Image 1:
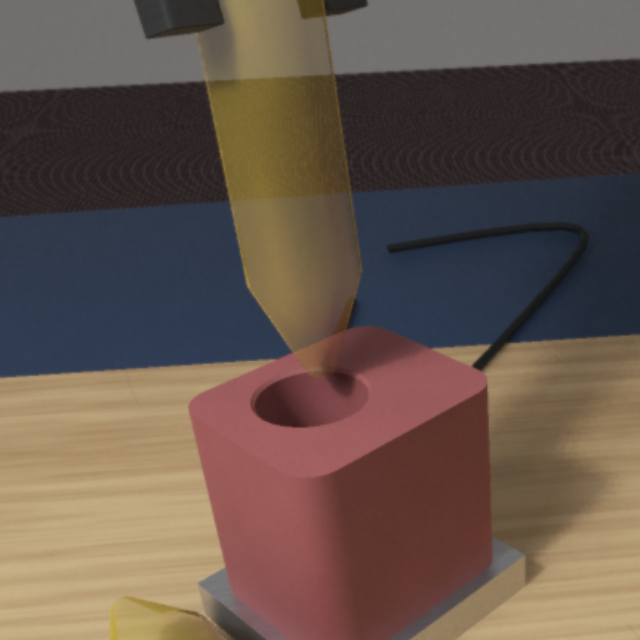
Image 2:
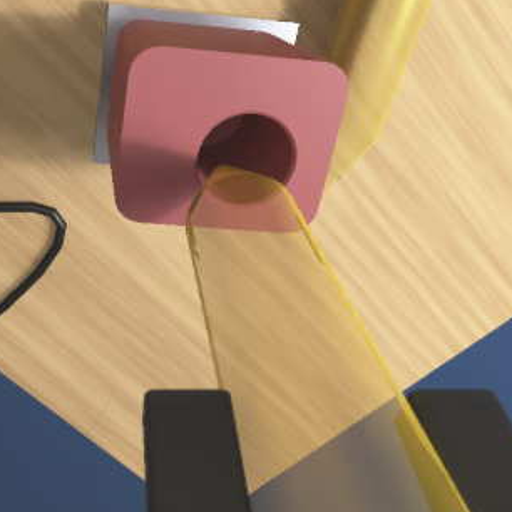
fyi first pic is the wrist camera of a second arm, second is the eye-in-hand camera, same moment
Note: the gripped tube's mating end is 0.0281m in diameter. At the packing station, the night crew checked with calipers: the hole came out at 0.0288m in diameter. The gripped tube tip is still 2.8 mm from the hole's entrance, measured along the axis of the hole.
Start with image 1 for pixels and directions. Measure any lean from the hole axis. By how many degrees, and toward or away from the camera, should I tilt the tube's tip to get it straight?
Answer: 6.0 degrees, away from the camera.
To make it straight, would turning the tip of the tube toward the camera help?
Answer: No
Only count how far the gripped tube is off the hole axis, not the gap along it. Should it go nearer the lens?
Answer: Yes
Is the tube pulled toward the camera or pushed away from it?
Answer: pushed
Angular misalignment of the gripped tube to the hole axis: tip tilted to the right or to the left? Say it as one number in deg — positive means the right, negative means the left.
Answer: 1.6
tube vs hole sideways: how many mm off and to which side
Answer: 3.3 mm, right
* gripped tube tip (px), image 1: (321, 371)
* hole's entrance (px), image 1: (311, 395)
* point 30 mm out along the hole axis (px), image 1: (295, 285)
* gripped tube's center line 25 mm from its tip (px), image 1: (305, 278)
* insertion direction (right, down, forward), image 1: [0.02, 0.84, 0.54]
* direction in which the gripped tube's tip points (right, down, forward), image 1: [0.07, 0.89, 0.46]
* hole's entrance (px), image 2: (245, 161)
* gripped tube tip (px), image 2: (223, 175)
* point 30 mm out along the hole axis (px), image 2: (277, 204)
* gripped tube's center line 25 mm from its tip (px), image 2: (240, 221)
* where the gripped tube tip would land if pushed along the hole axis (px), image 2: (221, 172)
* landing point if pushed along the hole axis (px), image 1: (322, 380)
